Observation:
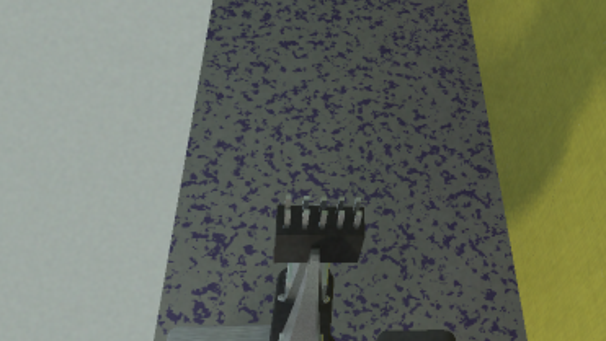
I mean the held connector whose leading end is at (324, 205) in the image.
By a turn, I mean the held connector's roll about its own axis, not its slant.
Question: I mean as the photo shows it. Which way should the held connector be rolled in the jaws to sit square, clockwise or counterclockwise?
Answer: Clockwise
